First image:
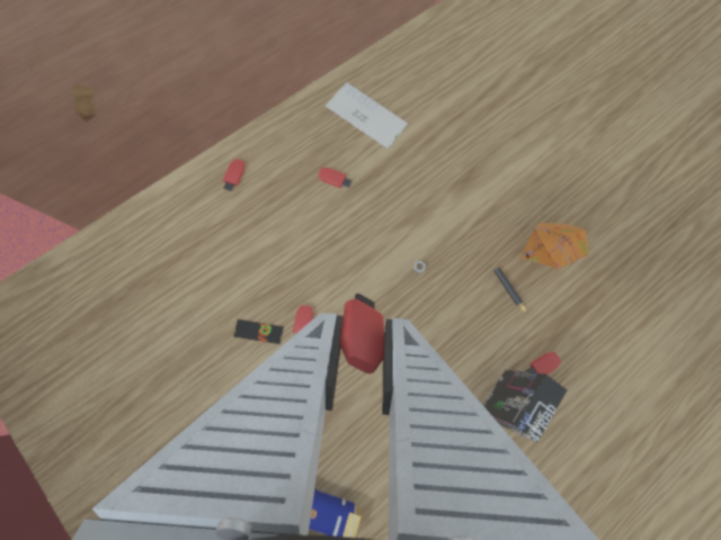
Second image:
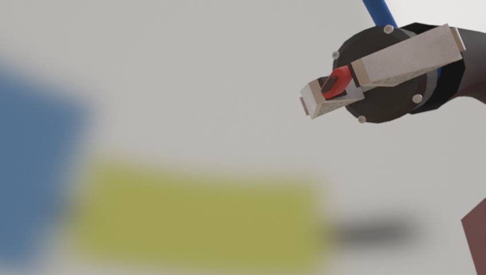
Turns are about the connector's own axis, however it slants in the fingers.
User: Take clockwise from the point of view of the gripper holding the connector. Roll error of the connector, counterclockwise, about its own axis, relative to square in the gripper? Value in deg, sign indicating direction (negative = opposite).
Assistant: -31
